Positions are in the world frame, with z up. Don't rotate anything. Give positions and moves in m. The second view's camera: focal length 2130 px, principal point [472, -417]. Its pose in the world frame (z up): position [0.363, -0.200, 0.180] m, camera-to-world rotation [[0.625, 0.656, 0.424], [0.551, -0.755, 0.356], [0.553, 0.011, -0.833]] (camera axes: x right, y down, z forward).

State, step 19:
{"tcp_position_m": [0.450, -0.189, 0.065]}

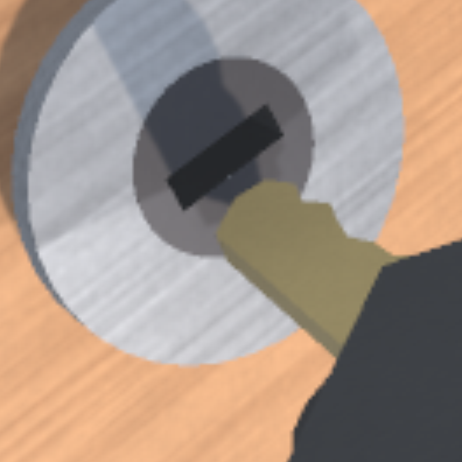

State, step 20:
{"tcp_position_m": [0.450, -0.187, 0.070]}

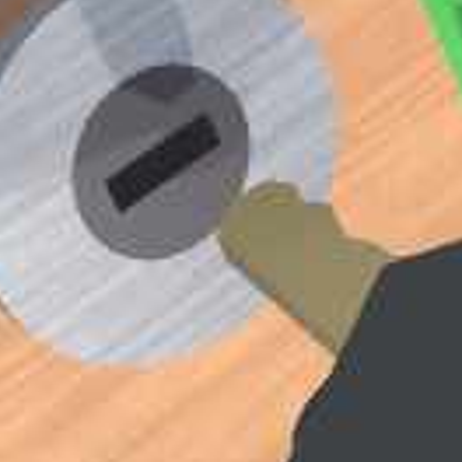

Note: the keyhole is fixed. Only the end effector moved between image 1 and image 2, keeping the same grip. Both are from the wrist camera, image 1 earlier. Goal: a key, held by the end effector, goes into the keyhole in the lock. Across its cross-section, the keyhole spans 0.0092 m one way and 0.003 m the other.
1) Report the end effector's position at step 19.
[0.450, -0.189, 0.065]
